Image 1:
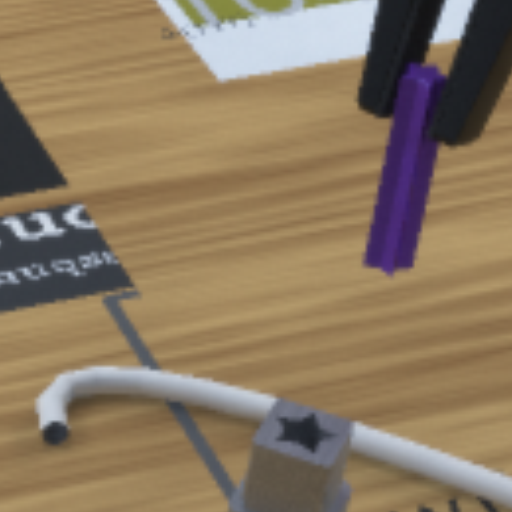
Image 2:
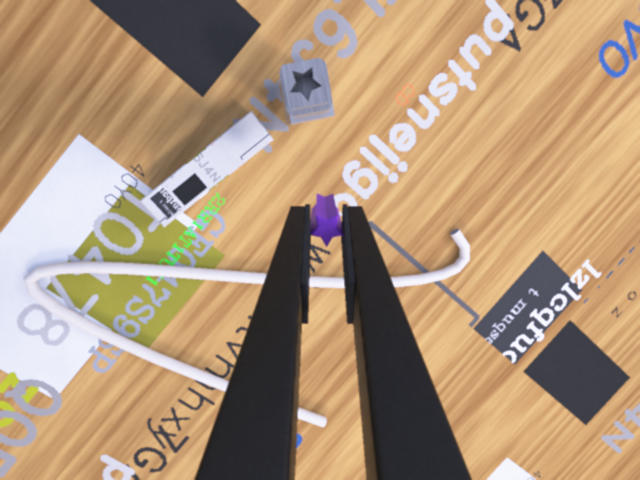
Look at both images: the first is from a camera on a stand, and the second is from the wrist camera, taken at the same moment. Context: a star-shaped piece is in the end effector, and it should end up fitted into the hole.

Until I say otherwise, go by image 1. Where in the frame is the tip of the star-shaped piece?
(386, 263)

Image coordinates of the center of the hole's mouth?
(303, 432)

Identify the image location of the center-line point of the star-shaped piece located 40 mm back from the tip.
(424, 79)

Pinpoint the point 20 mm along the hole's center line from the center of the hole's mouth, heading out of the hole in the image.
(322, 339)

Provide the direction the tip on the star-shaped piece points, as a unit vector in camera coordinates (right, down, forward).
[-0.15, 0.85, 0.51]

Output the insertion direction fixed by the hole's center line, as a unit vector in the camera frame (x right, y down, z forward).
[-0.15, 0.85, 0.51]

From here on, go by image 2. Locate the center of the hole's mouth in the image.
(304, 83)

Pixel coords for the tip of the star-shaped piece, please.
(324, 204)

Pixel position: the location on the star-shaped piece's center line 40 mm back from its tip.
(326, 228)

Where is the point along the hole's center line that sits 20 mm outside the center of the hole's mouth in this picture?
(302, 76)

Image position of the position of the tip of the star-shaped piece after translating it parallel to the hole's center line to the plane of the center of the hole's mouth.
(324, 199)

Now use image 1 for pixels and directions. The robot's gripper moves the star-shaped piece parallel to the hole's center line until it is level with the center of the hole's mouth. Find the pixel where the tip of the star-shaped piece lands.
(375, 312)

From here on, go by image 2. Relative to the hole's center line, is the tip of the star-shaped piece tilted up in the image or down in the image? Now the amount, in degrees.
0°

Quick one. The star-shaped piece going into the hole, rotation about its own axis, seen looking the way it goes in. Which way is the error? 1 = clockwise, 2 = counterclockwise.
1

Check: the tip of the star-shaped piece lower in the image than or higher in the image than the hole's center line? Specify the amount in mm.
lower, 42.2 mm

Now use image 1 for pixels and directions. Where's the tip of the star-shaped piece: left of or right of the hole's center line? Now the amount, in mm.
right, 8.5 mm

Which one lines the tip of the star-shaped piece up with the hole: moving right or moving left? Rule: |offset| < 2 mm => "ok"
left

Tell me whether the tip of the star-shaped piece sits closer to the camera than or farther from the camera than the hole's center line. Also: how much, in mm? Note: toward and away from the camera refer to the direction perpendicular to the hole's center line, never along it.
farther, 42.0 mm
